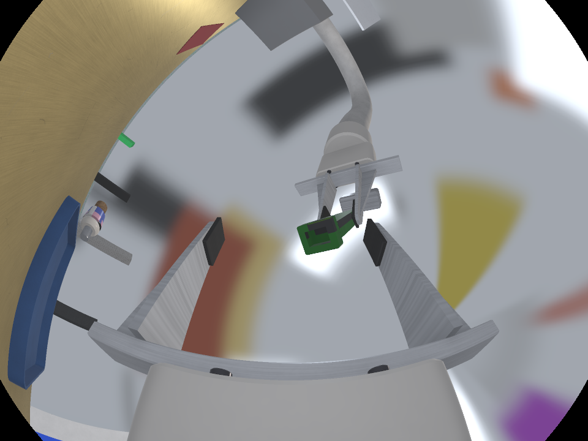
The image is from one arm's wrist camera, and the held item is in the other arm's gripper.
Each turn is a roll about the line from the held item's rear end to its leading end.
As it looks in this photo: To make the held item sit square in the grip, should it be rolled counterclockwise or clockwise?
Clockwise
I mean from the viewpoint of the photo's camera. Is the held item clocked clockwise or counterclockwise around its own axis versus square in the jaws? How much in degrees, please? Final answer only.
Counterclockwise, 5°
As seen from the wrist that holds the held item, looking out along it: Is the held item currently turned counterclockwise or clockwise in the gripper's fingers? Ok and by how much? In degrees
Clockwise, 5°
